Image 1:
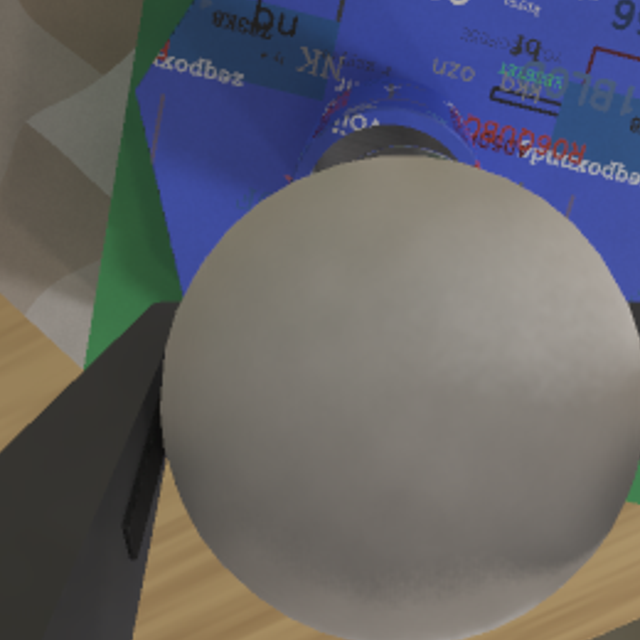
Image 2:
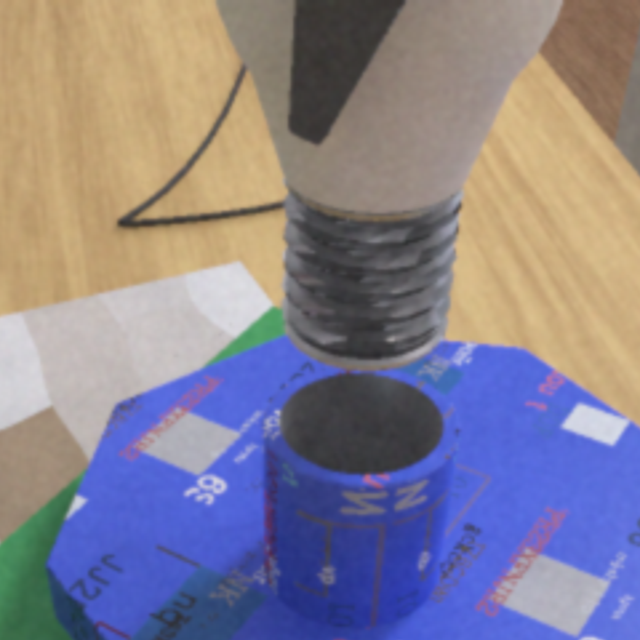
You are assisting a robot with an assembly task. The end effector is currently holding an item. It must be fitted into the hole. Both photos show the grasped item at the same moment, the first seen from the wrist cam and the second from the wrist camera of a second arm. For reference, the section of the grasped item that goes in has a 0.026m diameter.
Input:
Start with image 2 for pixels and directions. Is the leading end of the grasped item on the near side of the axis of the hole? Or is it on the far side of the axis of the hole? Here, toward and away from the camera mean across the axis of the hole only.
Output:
far side

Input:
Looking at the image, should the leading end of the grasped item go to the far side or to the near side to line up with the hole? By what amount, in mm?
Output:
near side, 2.7 mm

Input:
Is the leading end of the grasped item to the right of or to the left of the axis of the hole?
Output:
left

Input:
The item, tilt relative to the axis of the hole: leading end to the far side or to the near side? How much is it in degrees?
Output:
0°
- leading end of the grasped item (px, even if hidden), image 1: (403, 229)
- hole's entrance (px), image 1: (388, 208)
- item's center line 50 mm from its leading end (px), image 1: (403, 374)
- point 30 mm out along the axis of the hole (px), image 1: (385, 267)
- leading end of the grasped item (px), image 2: (363, 326)
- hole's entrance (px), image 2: (361, 421)
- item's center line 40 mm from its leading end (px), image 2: (381, 63)
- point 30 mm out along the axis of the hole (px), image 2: (372, 256)
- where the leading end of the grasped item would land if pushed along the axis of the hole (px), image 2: (358, 411)
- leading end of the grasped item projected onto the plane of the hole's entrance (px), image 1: (403, 200)
